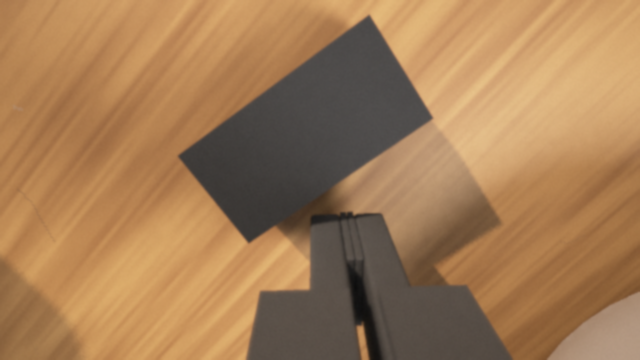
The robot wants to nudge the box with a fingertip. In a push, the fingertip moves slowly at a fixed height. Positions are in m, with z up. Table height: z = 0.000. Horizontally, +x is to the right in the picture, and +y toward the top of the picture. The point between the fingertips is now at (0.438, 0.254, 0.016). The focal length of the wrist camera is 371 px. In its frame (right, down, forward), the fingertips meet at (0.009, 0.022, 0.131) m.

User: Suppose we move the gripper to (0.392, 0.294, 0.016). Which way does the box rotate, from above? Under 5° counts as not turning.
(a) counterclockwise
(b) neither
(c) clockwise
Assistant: c

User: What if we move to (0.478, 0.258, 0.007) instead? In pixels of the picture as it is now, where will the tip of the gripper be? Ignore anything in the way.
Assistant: (449, 221)

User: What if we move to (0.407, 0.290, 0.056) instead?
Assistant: (227, 163)

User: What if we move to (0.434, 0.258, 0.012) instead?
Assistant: (334, 224)
